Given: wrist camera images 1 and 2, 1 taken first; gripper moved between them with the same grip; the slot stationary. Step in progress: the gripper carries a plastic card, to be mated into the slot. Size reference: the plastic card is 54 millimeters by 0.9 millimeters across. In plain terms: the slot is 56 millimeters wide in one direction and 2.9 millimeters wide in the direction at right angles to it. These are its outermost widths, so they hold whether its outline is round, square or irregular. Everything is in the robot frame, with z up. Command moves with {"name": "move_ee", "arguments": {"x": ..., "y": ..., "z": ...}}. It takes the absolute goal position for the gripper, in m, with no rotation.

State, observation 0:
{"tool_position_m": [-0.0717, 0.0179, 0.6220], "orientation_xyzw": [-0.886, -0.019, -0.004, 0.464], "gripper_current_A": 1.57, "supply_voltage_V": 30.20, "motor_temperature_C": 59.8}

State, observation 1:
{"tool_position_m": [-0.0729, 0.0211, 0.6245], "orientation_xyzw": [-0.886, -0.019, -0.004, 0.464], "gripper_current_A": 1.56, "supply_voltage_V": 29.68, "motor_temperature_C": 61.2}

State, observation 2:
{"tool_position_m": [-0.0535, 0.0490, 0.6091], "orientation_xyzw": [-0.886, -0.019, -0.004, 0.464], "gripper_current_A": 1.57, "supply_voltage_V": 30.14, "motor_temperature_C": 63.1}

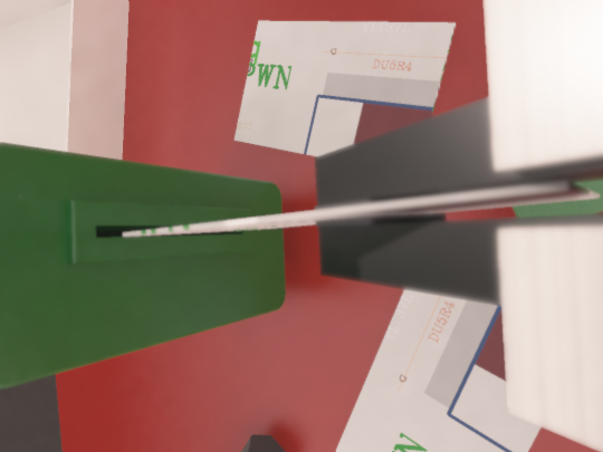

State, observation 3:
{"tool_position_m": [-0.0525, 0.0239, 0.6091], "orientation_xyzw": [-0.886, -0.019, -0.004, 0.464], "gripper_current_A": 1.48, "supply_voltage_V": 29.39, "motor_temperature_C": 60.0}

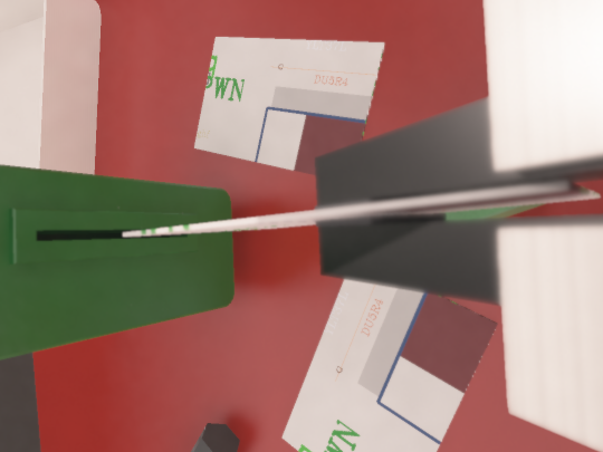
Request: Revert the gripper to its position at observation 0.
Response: {"name": "move_ee", "arguments": {"x": -0.0717, "y": 0.0179, "z": 0.6220}}

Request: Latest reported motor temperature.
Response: 60.0 C
